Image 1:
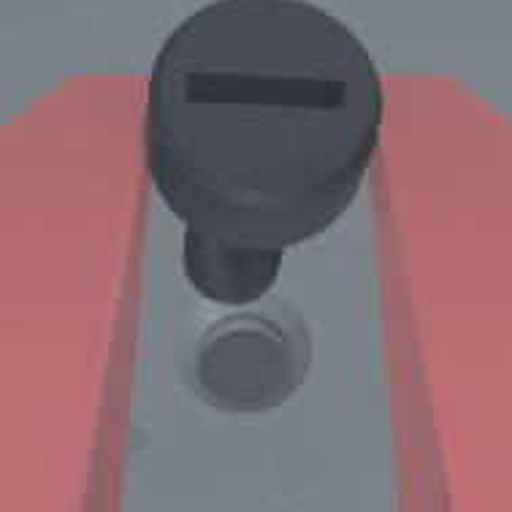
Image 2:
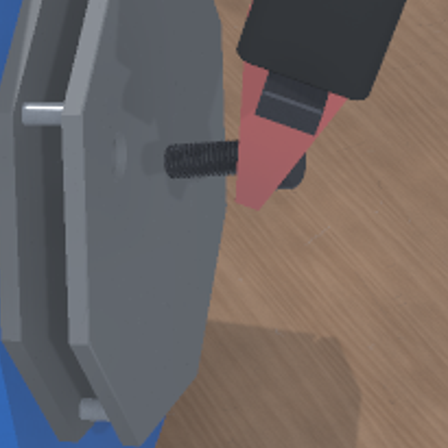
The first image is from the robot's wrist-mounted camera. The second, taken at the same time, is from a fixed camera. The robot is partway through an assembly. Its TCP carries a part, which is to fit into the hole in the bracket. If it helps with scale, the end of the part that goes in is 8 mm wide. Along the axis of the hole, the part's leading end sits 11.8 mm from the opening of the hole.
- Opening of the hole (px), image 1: (243, 347)
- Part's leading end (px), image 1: (230, 259)
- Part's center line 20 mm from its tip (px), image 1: (253, 156)
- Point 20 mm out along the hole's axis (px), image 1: (241, 220)
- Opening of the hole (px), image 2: (119, 157)
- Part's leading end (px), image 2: (171, 161)
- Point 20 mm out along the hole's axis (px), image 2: (204, 159)
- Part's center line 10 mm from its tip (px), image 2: (211, 159)
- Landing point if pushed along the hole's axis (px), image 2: (121, 160)
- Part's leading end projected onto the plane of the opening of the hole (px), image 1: (232, 331)

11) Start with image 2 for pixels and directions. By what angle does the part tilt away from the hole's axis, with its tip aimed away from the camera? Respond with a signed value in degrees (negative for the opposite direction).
11

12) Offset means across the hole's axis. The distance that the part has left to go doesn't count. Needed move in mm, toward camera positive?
2 mm

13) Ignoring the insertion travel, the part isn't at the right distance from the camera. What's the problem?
It's too far from the camera.

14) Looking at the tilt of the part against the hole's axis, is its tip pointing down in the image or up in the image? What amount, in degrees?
5 deg down

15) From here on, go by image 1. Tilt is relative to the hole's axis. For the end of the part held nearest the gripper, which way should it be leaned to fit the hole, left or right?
left

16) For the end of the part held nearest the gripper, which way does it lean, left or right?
right
